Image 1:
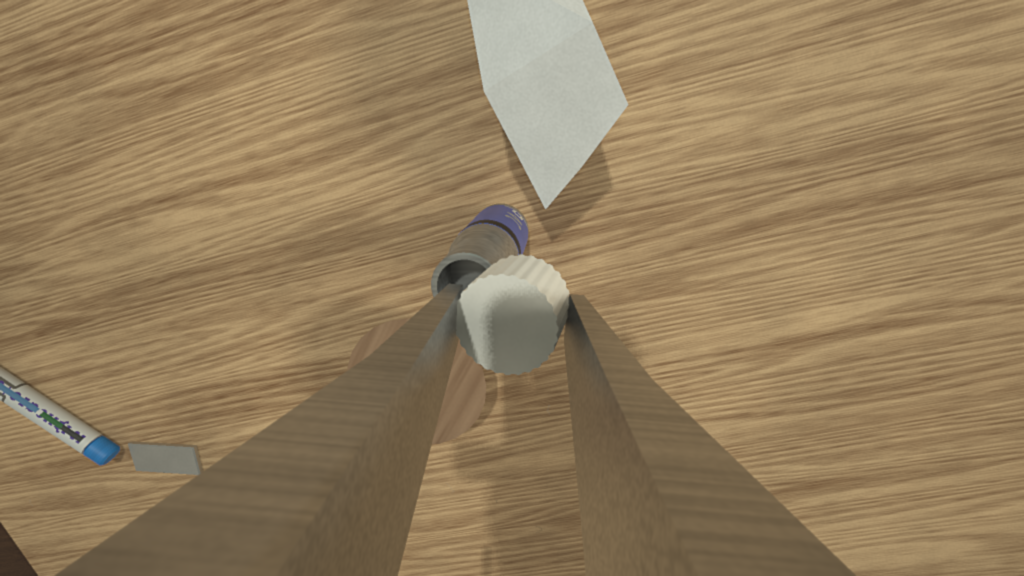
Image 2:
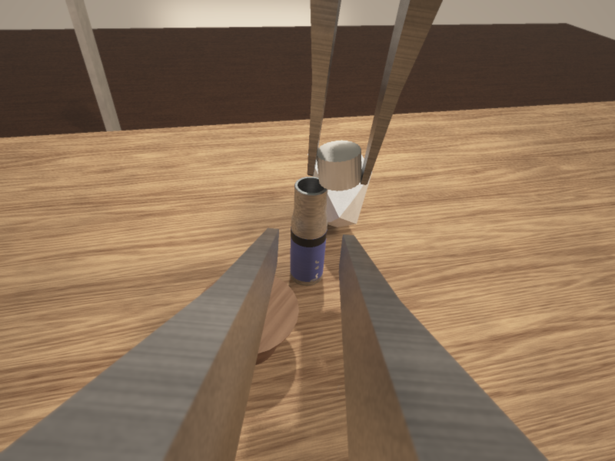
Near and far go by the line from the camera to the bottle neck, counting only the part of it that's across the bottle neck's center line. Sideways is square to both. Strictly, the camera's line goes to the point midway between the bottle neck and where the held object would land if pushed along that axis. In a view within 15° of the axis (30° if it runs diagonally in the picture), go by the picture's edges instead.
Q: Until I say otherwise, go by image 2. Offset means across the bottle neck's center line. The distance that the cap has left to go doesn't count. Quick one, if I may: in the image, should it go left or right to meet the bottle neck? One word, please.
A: left
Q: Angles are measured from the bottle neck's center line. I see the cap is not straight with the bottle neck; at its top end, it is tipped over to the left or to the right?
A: It is tipped to the left.
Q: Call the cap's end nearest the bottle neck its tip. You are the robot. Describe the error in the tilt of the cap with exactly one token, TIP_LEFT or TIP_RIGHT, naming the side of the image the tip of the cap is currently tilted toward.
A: TIP_RIGHT
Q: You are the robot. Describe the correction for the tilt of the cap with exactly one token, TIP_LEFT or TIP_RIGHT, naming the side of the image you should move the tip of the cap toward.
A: TIP_LEFT
